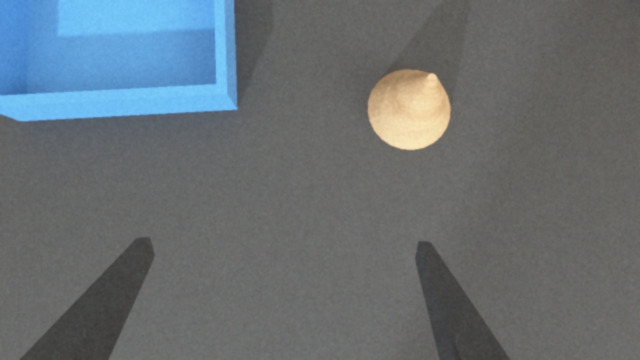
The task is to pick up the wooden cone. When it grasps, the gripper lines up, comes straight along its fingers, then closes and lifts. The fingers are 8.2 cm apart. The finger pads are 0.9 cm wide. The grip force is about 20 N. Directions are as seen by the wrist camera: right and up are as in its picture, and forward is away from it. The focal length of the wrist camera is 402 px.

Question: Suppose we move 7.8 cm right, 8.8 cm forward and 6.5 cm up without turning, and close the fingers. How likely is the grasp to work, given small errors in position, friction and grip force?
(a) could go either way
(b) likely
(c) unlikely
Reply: b

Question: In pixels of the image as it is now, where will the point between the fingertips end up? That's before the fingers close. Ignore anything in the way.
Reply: (447, 96)

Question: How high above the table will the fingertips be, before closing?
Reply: 1.3 cm
